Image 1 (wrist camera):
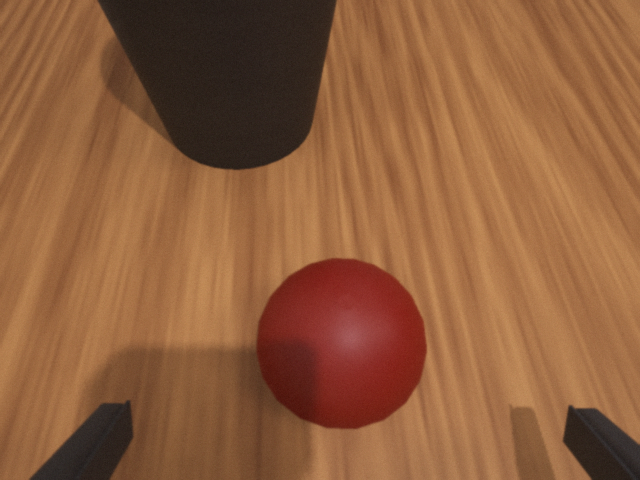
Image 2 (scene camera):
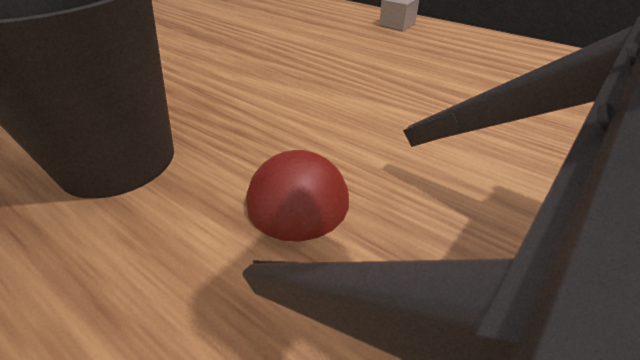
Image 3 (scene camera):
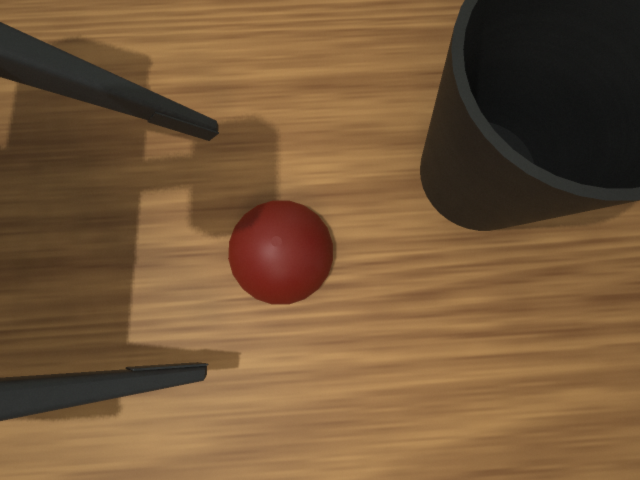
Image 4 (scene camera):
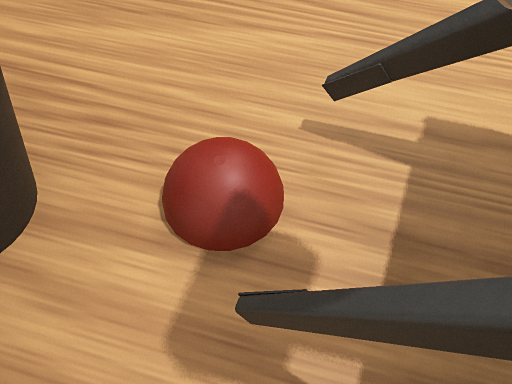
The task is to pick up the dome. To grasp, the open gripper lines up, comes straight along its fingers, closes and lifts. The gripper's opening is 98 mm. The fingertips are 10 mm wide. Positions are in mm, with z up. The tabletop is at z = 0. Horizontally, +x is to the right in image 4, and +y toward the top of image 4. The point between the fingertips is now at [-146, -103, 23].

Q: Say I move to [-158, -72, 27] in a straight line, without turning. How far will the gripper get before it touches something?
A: All the way
